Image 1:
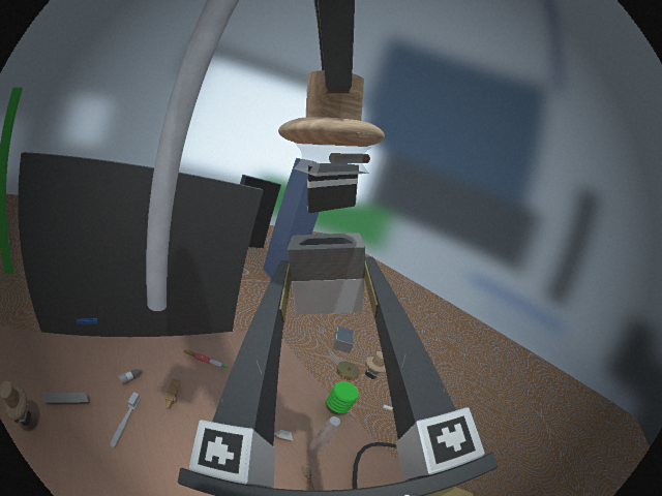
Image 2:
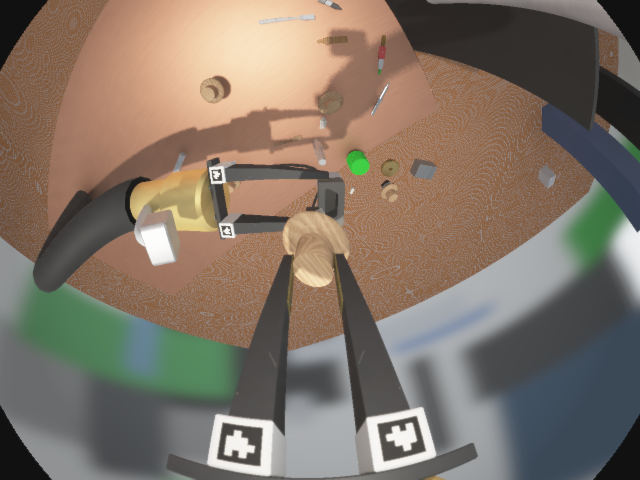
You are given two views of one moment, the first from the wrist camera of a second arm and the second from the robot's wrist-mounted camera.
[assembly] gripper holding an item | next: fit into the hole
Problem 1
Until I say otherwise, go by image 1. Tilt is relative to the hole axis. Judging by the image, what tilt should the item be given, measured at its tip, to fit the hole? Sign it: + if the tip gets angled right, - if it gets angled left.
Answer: 4.4°

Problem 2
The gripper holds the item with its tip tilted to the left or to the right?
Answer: The tip is tilted to the left.

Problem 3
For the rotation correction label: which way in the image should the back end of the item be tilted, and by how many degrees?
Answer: Left, 4.4°

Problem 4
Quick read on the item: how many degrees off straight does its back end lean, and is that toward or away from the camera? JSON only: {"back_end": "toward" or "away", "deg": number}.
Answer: {"back_end": "toward", "deg": 5.5}

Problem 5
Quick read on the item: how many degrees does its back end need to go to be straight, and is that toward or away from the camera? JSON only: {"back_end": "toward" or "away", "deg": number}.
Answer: {"back_end": "away", "deg": 5.5}

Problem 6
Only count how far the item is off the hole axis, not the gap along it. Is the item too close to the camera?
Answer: Yes.

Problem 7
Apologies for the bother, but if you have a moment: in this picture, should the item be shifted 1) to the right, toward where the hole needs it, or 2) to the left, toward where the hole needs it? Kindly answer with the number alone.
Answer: 2

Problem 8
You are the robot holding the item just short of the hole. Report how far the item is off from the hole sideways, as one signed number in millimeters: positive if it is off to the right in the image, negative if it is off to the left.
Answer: +2.3 mm

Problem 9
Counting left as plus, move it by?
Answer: 2.3 mm
